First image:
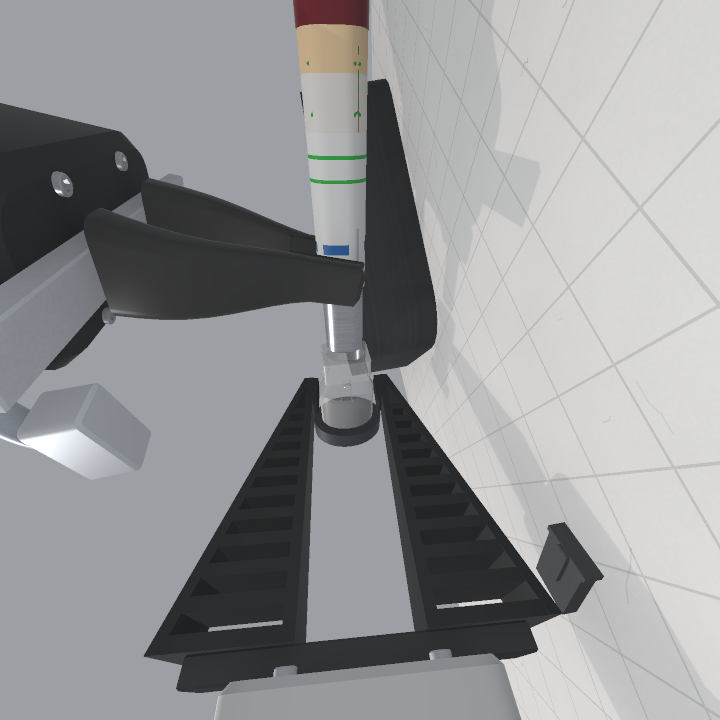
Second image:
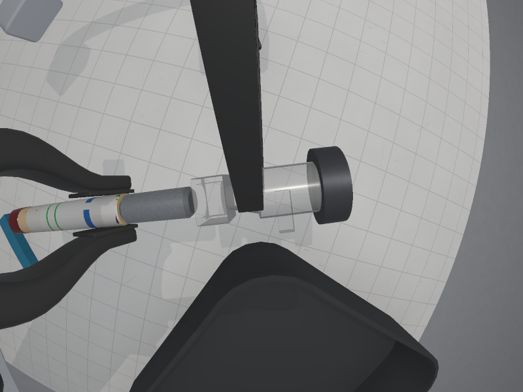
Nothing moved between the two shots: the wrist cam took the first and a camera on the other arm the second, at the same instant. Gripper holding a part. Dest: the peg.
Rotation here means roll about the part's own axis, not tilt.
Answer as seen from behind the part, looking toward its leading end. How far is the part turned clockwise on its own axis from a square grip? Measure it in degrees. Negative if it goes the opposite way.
5
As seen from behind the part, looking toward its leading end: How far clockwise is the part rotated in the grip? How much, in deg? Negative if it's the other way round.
5
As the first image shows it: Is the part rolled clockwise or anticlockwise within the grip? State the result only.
anticlockwise
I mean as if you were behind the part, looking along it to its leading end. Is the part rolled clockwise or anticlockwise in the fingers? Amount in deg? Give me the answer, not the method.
5° clockwise
